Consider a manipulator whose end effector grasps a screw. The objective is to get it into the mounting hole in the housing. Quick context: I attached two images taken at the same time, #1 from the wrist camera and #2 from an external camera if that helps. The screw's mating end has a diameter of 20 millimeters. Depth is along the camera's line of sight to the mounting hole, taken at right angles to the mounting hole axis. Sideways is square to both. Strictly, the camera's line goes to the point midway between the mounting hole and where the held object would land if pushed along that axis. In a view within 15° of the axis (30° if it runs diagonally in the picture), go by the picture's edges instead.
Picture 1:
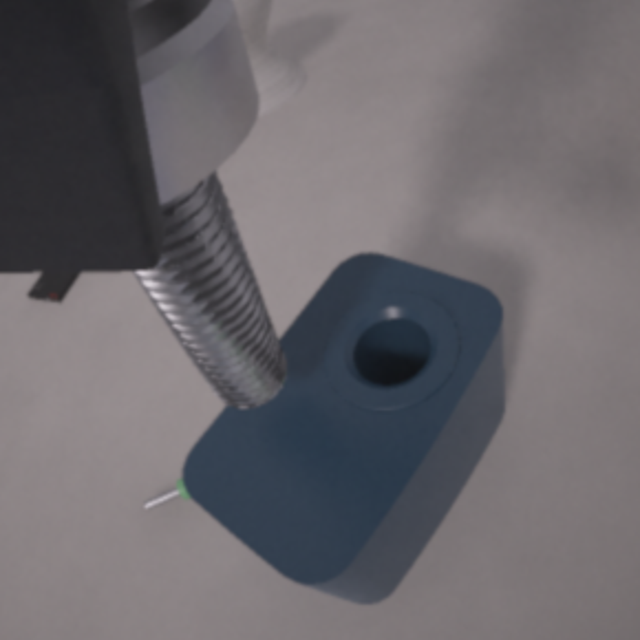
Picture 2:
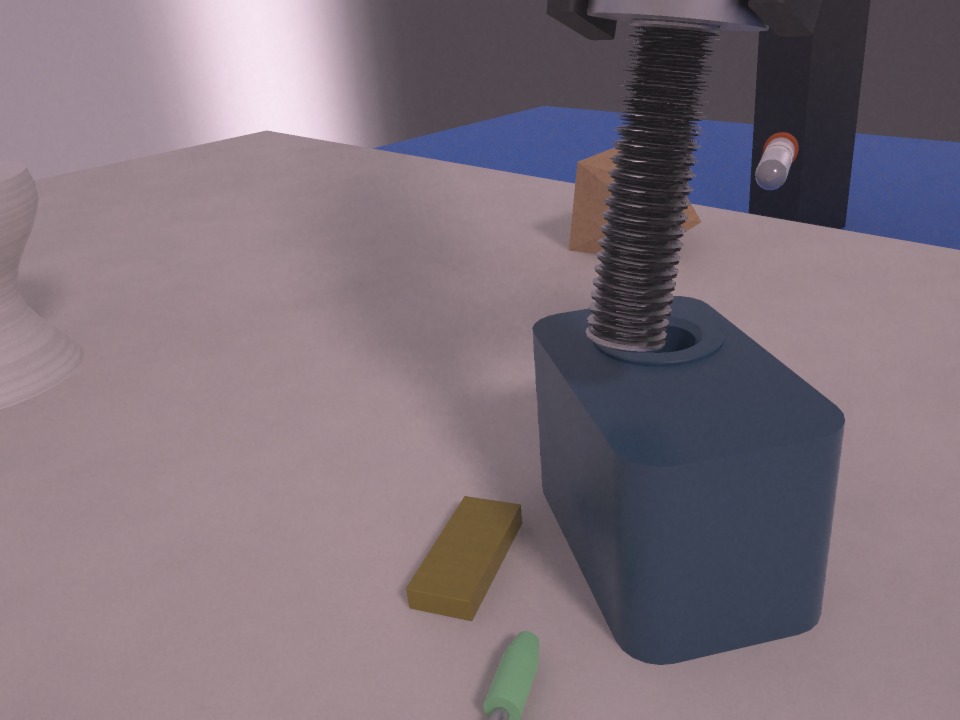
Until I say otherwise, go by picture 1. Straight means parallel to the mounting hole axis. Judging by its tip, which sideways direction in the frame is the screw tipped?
Left

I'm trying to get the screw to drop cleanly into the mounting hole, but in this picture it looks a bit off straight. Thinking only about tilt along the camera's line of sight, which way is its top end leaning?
Toward the camera

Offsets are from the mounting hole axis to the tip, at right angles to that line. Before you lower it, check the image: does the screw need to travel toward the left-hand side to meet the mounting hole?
No

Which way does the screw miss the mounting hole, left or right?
left
